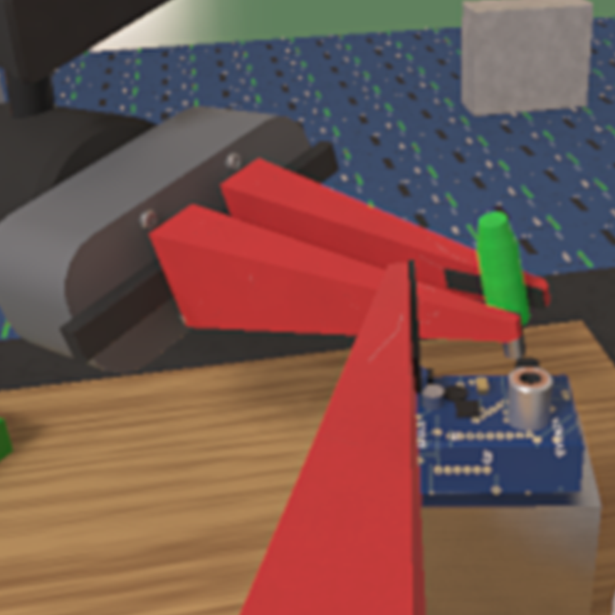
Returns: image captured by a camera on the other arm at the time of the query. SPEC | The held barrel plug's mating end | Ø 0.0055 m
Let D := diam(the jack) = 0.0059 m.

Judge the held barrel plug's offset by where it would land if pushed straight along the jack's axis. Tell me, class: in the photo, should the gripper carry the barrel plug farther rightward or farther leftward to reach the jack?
It should carry it farther rightward.

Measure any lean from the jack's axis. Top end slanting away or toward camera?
toward

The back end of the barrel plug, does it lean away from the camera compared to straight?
No

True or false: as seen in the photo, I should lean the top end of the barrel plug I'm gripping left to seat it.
False
